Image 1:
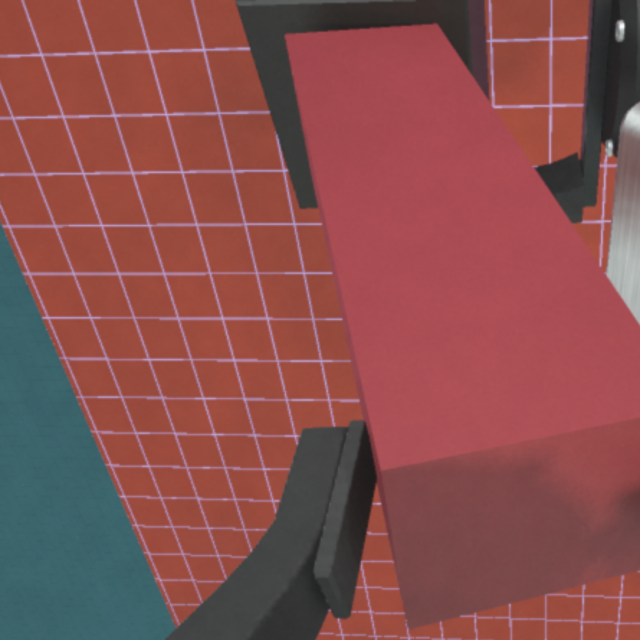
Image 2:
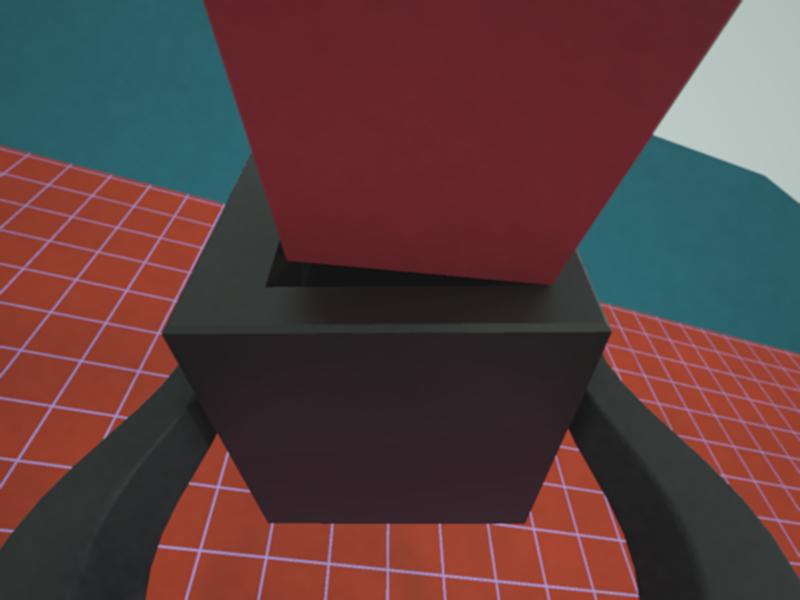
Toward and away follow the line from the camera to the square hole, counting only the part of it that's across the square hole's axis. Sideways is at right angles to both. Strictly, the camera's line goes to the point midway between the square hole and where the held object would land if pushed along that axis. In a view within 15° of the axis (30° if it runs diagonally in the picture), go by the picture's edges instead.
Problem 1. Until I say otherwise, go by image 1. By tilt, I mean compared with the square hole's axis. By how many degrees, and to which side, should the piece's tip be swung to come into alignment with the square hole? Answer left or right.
15 degrees, right

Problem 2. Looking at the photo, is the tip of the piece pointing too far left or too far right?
It's pointing too far left.

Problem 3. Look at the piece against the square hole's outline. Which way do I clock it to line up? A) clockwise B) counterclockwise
B

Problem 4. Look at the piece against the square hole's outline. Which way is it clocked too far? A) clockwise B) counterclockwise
A

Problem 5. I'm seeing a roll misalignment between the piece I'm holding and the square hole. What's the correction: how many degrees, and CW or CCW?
4° CCW

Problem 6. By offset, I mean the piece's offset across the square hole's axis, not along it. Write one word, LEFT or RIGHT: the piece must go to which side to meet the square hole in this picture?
RIGHT

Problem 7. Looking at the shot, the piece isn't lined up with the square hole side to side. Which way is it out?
Left

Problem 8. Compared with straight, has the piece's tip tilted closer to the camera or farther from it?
Farther from the camera.

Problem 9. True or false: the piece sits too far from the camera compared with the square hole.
False

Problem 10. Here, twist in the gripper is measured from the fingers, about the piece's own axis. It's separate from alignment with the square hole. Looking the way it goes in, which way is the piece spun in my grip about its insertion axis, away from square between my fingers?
Clockwise

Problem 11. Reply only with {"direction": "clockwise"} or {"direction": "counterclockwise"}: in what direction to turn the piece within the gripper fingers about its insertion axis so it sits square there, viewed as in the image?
{"direction": "counterclockwise"}

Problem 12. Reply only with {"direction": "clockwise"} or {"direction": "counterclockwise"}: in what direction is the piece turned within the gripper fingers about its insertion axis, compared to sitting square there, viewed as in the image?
{"direction": "clockwise"}
